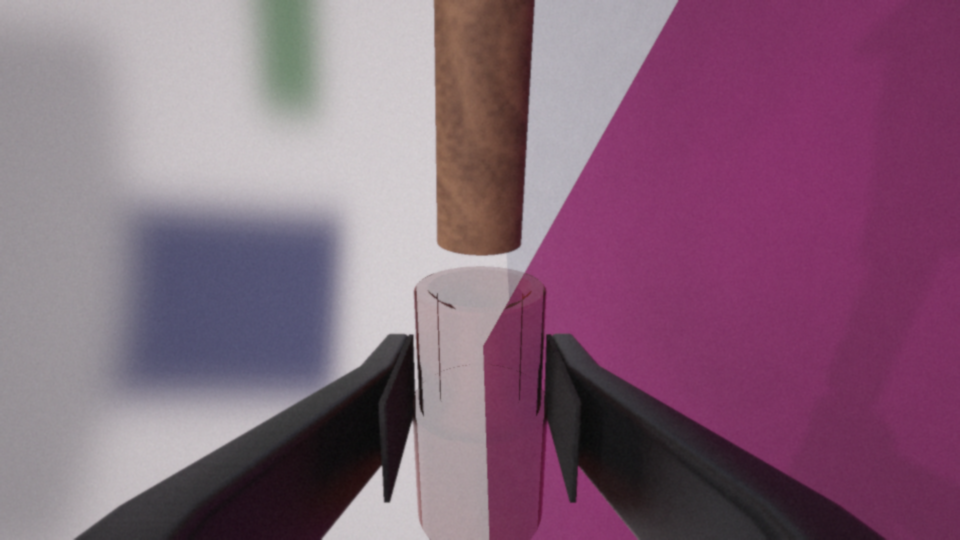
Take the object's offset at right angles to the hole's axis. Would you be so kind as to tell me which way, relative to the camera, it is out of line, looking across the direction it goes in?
Away from the camera
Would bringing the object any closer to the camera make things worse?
No
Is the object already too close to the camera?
No
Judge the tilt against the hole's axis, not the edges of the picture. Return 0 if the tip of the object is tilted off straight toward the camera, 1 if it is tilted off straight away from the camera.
1
